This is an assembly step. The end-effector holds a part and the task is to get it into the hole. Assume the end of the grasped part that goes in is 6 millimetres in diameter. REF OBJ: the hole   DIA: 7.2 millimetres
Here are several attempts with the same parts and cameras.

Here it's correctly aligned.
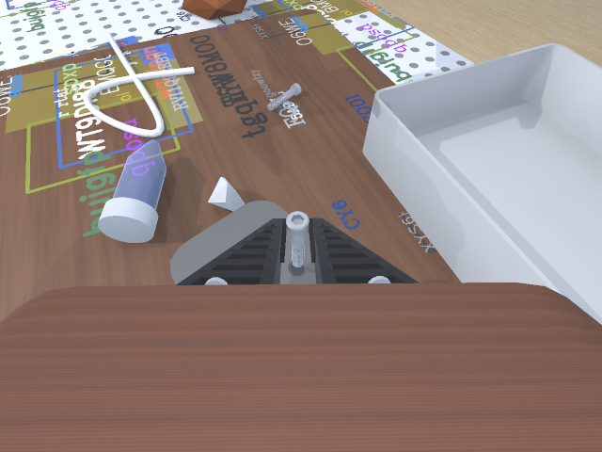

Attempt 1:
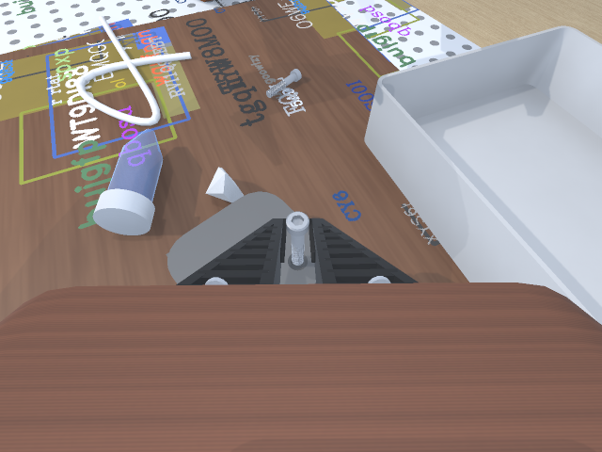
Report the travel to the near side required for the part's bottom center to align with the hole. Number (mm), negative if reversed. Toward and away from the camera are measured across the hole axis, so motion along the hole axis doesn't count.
0
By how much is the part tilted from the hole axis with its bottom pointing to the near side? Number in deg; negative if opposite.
0
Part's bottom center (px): [297, 260]
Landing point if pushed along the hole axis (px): [297, 261]

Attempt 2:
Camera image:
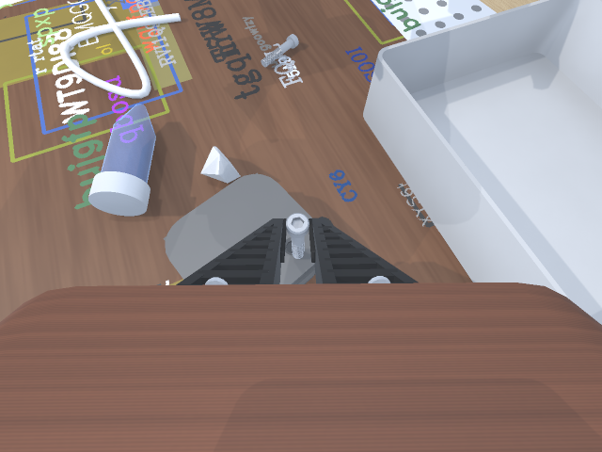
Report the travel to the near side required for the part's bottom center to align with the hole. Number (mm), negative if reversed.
-4
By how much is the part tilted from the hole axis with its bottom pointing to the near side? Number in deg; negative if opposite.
0
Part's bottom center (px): [298, 253]
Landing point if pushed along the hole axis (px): [298, 253]

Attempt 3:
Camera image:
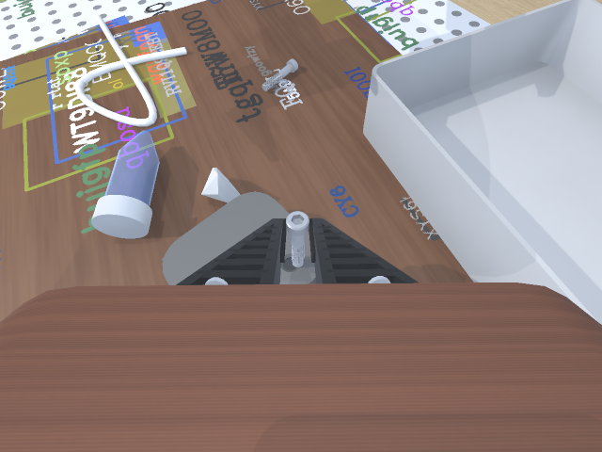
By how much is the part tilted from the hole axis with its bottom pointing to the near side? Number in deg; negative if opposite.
4
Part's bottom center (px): [297, 262]
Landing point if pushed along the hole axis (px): [297, 262]

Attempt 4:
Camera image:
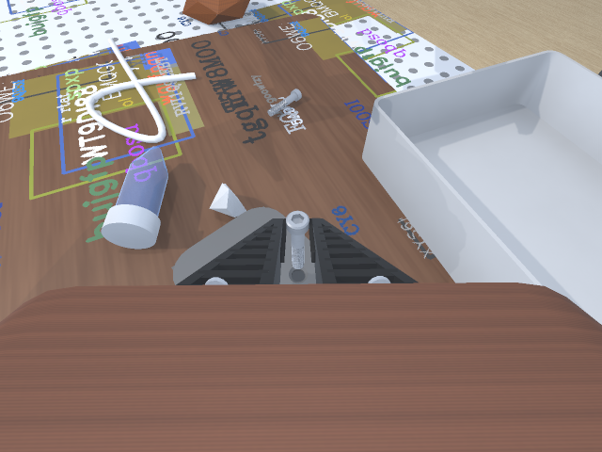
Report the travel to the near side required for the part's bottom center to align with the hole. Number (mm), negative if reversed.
0
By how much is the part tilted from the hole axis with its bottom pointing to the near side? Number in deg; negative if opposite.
2
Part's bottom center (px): [297, 264]
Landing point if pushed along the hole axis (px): [298, 273]

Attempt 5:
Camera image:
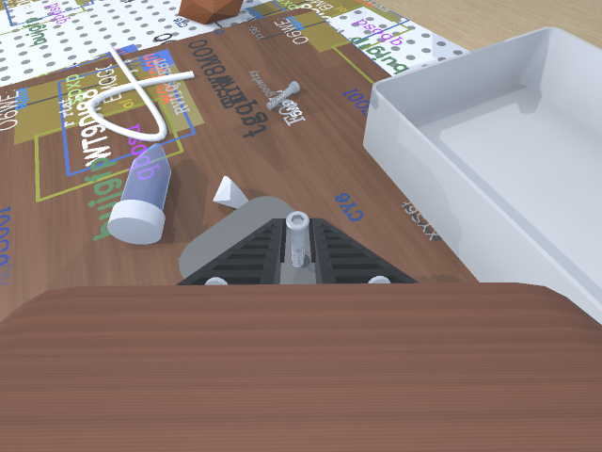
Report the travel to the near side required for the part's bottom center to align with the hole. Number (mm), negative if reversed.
-4
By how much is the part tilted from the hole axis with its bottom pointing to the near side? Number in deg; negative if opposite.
0
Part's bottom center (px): [297, 262]
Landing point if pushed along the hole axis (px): [298, 267]

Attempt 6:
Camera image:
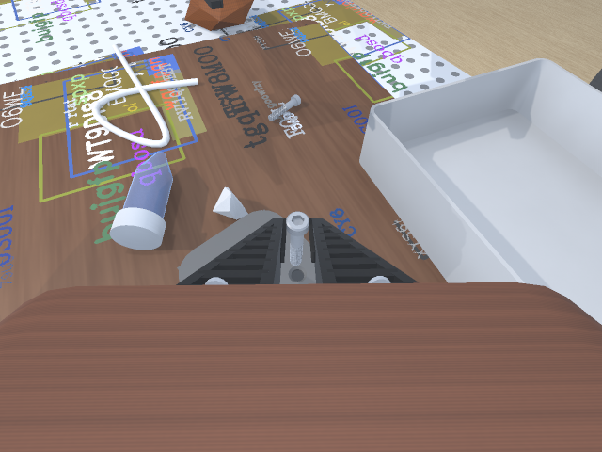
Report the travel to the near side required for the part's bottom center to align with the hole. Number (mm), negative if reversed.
-1
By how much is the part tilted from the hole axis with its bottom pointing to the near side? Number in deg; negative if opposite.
-2
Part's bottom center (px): [295, 260]
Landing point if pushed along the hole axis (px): [295, 276]
